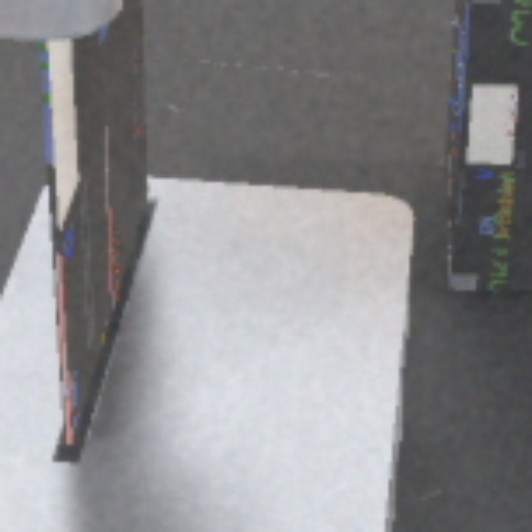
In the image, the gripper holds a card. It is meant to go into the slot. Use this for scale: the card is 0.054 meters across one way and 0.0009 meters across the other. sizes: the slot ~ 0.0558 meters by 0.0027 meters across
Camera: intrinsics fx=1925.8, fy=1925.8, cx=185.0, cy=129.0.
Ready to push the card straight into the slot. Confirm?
Yes. It's lined up and straight, so push it straight in.
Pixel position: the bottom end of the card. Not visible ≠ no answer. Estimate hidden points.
(110, 309)
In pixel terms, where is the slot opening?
(110, 317)
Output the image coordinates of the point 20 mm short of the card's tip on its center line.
(104, 181)
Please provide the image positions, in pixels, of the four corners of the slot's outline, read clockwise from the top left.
(137, 198), (155, 200), (78, 460), (56, 458)
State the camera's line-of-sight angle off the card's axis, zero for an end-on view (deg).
53
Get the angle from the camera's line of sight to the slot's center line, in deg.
53
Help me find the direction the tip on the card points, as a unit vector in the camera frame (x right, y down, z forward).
[0.01, 0.85, 0.53]
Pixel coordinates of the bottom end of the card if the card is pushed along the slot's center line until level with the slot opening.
(110, 317)
